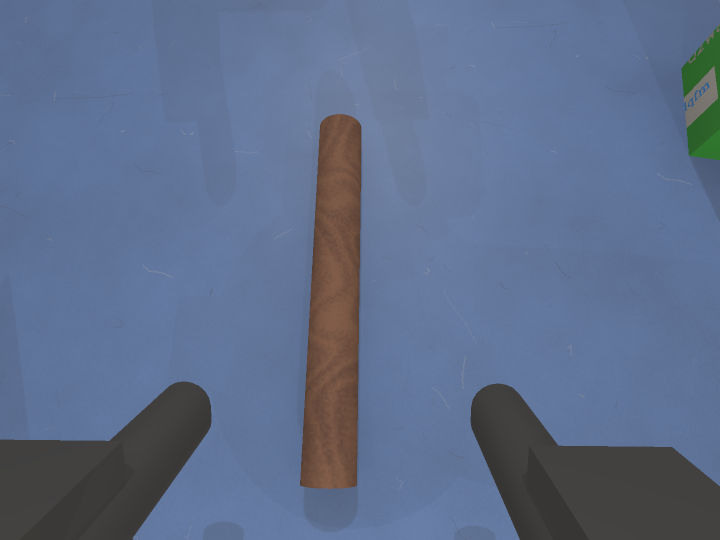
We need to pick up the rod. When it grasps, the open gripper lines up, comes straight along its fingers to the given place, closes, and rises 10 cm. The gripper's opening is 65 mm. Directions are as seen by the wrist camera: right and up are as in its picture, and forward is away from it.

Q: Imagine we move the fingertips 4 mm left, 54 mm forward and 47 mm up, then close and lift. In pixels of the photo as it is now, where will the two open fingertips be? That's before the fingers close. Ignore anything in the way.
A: (251, 241) and (423, 240)

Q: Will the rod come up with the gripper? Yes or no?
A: Yes

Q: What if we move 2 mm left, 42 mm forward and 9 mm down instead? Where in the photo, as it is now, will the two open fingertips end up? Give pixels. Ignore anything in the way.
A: (247, 396) and (432, 397)

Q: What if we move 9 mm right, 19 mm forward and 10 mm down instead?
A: (264, 421) and (484, 424)
